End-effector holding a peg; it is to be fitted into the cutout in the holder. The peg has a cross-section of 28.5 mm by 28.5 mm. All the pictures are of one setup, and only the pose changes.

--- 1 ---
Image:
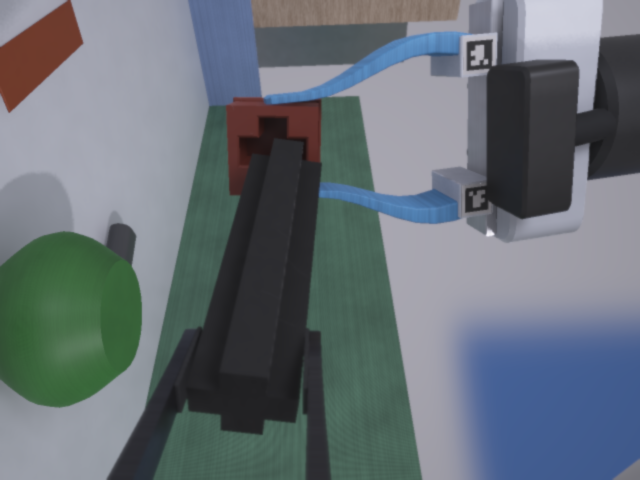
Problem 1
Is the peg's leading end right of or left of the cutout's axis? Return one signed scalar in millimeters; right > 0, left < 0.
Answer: 6.2
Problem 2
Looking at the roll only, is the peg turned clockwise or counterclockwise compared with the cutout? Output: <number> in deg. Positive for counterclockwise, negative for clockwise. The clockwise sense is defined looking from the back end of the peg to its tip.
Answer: -6
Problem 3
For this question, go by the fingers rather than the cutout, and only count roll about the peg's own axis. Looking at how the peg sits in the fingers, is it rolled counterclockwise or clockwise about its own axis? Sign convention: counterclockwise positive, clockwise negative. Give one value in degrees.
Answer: -6
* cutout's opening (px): [272, 152]

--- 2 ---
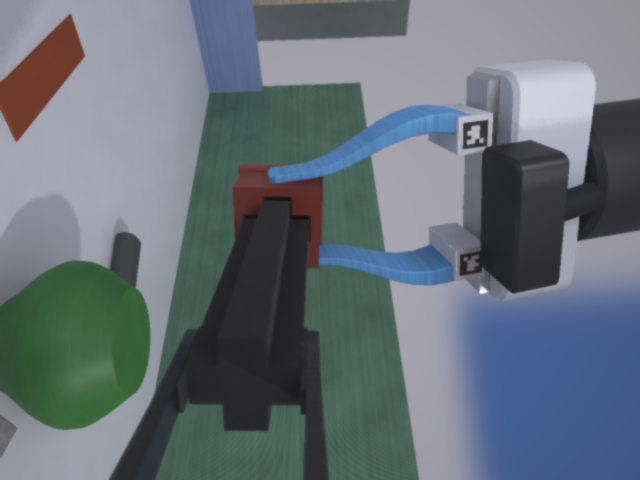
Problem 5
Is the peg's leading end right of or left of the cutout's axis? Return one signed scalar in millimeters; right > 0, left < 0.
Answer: 0.0
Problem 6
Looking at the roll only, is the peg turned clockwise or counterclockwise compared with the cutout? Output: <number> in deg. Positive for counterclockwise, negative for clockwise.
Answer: 0
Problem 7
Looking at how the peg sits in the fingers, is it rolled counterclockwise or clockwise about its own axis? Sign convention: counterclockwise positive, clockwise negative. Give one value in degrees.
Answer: 0
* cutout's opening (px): [277, 229]

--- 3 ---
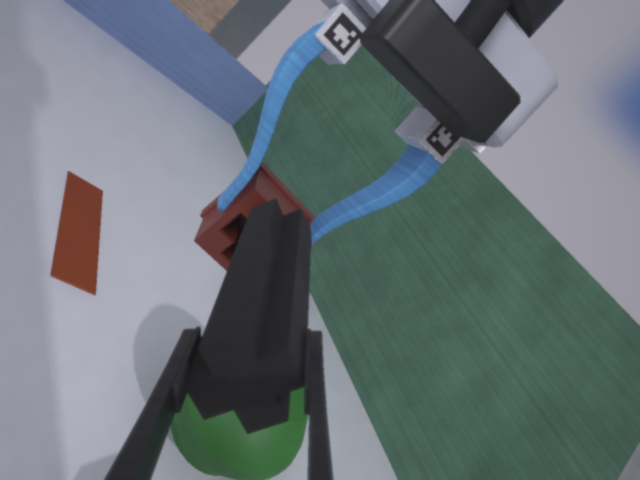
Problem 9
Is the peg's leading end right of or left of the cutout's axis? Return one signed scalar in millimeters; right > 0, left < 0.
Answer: 9.6
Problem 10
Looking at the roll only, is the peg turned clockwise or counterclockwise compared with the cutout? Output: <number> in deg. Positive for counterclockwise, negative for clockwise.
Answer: -19
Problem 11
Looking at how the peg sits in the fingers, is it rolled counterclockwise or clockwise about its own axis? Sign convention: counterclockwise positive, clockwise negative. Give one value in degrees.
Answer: 23
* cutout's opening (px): [253, 244]

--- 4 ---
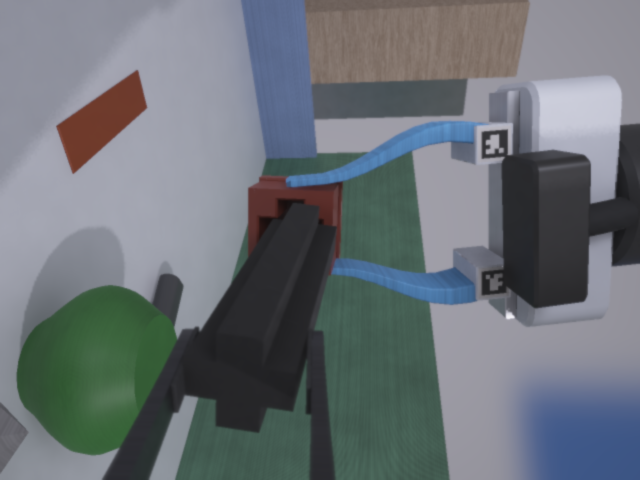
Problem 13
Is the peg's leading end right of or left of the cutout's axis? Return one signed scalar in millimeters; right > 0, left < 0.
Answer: 6.8
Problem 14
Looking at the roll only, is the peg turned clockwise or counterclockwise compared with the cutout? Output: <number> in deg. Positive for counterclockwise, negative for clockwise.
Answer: -4
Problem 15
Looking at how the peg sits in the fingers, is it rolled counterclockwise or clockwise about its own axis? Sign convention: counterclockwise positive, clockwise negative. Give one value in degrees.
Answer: -4
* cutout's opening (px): [289, 232]
